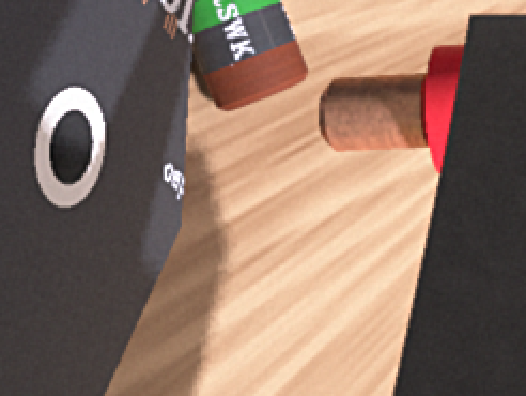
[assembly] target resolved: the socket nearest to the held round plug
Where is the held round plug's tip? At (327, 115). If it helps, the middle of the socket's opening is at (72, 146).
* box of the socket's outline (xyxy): [48, 108, 93, 185]
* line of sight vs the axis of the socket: 58.6°
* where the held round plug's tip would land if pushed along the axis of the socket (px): (76, 121)
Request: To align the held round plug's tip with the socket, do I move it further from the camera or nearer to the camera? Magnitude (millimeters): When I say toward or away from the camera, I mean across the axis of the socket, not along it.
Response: nearer, 0.6 mm
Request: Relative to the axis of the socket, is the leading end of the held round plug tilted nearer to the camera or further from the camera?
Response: further
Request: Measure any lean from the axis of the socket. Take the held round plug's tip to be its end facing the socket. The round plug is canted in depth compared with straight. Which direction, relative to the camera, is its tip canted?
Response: Away from the camera
